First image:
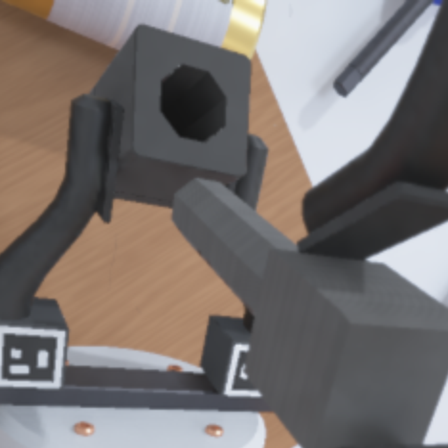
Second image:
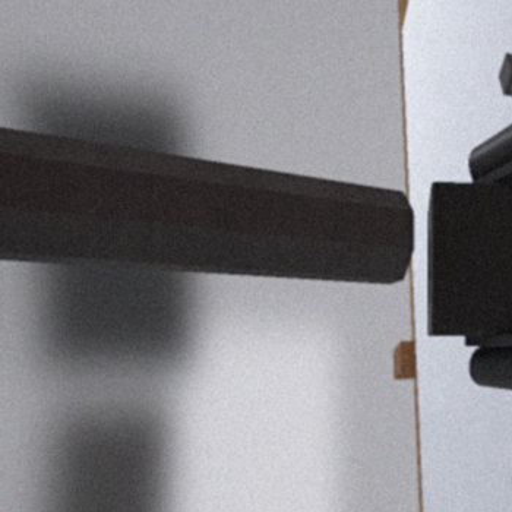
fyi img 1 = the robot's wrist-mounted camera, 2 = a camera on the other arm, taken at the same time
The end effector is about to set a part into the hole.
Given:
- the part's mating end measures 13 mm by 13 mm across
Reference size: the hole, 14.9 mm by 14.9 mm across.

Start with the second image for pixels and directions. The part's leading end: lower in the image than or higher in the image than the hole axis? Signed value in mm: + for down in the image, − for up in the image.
-4.6
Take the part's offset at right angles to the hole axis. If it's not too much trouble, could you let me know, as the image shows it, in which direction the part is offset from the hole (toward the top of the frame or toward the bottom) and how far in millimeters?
Toward the top of the frame, 4.6 mm
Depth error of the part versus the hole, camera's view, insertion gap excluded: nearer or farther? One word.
nearer
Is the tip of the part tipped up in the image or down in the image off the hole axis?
down
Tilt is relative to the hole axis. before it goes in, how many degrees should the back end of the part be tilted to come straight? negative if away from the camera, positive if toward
-24°
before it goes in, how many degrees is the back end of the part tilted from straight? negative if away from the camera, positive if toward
+24°
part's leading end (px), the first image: [202, 211]
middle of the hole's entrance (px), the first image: [194, 104]
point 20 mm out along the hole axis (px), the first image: [229, 74]
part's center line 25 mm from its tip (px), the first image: [242, 249]
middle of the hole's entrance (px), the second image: [429, 267]
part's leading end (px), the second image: [396, 239]
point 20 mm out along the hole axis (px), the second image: [323, 266]
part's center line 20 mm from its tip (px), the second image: [253, 223]
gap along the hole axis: 5.7 mm
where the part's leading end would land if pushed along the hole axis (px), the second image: [434, 239]
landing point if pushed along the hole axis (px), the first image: [193, 215]
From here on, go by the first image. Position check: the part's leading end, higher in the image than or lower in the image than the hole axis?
lower
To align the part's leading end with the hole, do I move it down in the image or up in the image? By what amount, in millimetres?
up, 23.1 mm
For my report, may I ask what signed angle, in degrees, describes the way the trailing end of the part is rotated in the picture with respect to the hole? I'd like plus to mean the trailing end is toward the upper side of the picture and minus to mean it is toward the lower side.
-25°
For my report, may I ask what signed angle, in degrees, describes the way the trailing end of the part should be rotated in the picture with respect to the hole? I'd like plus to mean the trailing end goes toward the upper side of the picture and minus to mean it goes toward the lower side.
+25°
